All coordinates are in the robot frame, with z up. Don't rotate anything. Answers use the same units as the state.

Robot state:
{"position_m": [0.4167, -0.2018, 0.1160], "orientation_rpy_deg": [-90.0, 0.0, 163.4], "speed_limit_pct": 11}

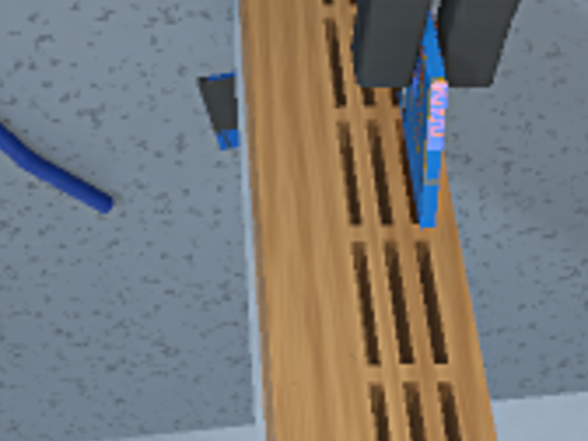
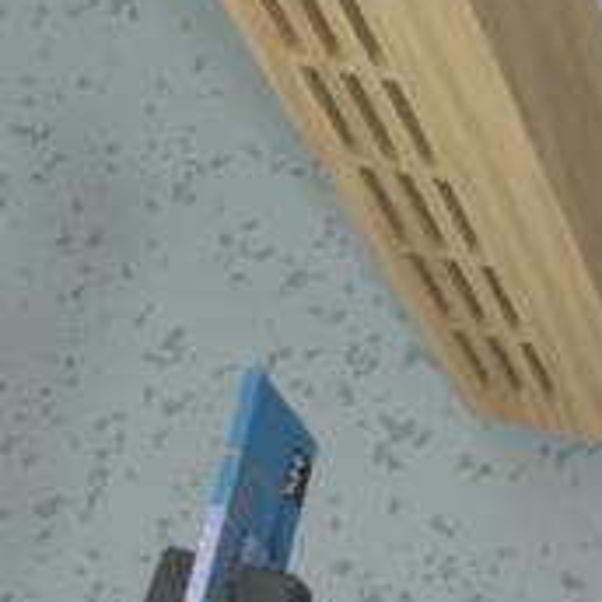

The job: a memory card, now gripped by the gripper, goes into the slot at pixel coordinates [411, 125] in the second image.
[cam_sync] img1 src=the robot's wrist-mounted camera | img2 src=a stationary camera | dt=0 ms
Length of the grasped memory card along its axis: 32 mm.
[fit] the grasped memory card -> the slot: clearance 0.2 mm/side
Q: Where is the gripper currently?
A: [0.4167, -0.2018, 0.1160]
